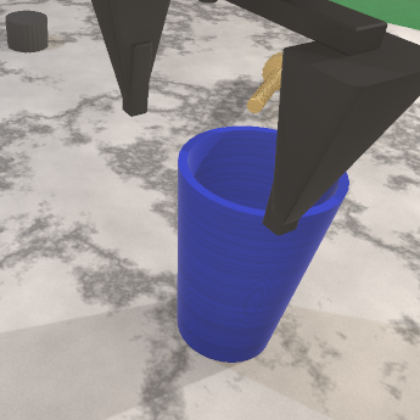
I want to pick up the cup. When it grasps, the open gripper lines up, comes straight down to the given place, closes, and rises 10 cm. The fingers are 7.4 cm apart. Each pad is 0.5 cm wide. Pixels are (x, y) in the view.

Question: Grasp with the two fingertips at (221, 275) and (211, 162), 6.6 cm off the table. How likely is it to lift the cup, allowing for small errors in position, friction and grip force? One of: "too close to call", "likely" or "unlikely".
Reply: likely
